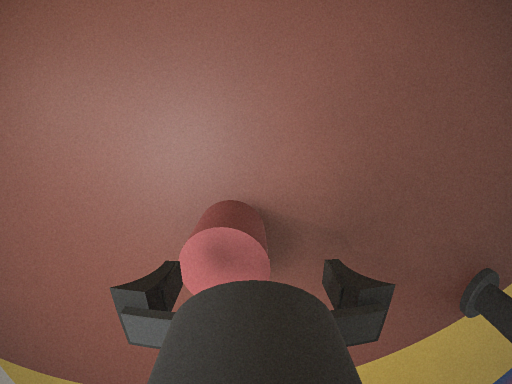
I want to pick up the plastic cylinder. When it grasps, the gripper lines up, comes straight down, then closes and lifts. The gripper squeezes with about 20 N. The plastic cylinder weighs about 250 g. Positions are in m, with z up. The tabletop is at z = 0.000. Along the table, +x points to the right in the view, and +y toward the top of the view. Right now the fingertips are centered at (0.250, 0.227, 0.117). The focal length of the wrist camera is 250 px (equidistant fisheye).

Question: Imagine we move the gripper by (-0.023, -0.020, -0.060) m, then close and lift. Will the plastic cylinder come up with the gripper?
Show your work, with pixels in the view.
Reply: Open fingertips: (175, 256) and (272, 256)
Their height above the table: 0.056 m
Way in: clear.
The fingers overlap it by 0.020 m from their tips.
Width at the pads: 0.067 m
Once gripped, the pads press on it head-on.
Weight: about 250 g
Center of mass: (227, 248), 0.001 m horizontally from the middle of where it's gripped
The pads can hold that.
Answer: Yes

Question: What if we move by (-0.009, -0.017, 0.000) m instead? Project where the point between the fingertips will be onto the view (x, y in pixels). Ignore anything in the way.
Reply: (236, 299)

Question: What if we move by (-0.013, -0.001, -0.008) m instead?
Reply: (229, 268)

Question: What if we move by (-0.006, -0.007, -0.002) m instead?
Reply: (242, 283)

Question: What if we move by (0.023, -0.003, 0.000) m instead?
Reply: (293, 278)

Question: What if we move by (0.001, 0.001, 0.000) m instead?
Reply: (254, 273)

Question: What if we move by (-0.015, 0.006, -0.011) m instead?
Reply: (225, 255)

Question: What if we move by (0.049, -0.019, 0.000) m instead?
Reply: (334, 297)

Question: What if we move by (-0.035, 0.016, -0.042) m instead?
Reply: (200, 221)
